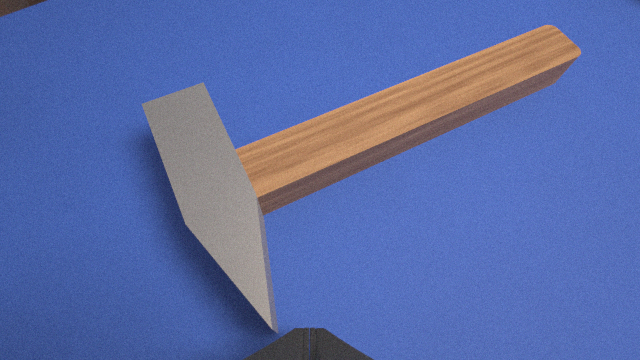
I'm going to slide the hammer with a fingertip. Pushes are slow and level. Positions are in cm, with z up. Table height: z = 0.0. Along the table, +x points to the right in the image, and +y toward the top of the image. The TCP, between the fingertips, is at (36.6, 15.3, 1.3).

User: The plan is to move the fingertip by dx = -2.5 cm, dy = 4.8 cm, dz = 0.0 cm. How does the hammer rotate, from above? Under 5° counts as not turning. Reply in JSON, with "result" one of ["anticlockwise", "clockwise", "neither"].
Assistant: {"result": "clockwise"}
